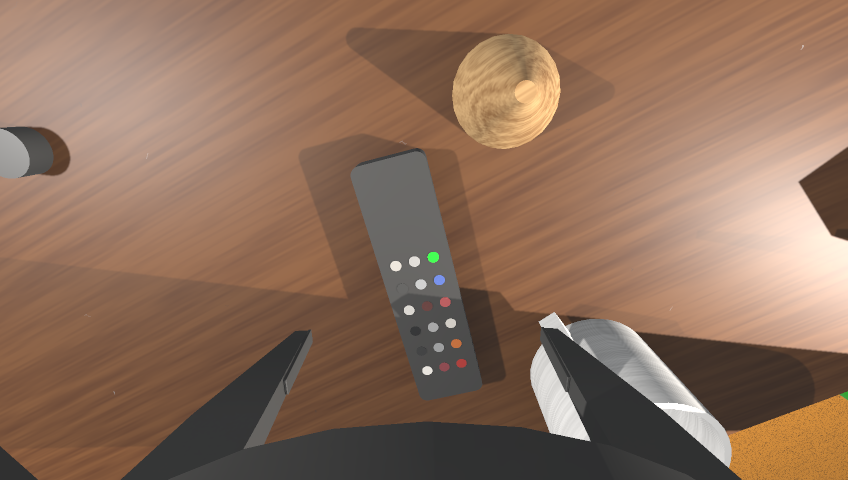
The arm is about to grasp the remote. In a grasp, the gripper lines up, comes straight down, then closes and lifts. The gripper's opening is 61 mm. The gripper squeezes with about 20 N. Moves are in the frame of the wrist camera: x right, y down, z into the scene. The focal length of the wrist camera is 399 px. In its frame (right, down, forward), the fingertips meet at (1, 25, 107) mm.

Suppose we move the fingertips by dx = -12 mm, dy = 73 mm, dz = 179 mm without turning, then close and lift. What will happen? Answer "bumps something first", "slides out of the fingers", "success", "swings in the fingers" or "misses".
bumps something first

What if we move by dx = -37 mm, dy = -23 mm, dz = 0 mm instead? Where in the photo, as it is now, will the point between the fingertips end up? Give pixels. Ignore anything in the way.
(289, 248)

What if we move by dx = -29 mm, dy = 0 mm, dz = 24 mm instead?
(336, 317)
